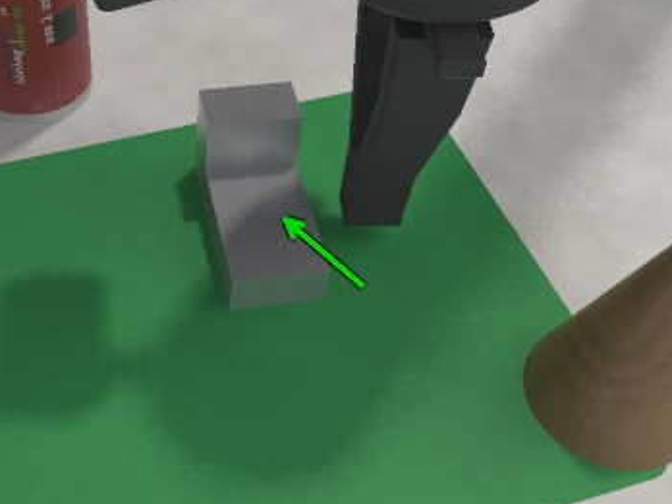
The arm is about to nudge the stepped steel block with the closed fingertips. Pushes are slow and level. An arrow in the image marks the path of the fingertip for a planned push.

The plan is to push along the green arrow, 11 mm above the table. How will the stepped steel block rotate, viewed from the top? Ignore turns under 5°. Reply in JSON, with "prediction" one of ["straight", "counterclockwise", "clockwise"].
{"prediction": "clockwise"}
